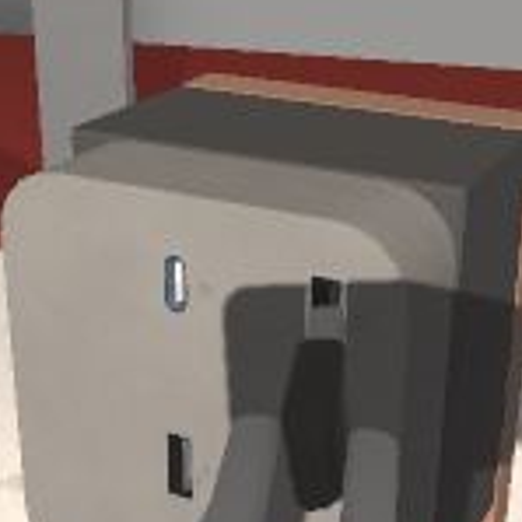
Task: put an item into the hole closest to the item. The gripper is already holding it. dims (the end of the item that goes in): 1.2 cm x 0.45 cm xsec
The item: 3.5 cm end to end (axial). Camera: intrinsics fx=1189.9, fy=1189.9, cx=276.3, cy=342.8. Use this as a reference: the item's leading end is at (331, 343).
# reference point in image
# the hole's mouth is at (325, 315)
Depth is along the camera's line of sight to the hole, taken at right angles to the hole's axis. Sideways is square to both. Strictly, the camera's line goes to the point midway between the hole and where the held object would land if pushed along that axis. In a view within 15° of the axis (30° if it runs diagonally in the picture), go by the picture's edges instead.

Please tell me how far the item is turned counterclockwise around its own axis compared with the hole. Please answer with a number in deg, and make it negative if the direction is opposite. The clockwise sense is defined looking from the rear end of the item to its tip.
9
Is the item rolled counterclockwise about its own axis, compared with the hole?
yes
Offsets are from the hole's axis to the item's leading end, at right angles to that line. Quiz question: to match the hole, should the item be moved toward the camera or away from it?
Away from it
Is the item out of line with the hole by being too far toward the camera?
Yes
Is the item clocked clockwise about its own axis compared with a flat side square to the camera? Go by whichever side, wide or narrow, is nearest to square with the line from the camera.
no
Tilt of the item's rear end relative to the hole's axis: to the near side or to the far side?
near side
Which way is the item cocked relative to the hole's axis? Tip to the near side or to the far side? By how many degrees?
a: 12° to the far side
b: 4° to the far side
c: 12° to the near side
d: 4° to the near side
a
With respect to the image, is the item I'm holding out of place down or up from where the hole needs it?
down
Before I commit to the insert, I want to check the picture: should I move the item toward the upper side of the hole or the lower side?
Move it toward the upper side in the picture.
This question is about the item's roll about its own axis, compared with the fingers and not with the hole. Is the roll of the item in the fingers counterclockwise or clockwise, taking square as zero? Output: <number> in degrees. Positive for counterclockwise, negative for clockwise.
14
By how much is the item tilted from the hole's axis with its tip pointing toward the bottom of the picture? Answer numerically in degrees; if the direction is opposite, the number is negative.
-17
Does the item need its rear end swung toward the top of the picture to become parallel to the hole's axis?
yes
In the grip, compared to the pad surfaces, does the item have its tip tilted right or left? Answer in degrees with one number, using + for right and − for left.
0
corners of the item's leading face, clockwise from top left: (310, 307), (341, 304), (352, 378), (321, 381)
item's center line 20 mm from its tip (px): (320, 414)
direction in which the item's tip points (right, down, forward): [0.11, -0.45, 0.88]
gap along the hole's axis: 9 mm
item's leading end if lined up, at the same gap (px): (300, 337)
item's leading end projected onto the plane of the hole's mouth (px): (355, 321)
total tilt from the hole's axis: 20°
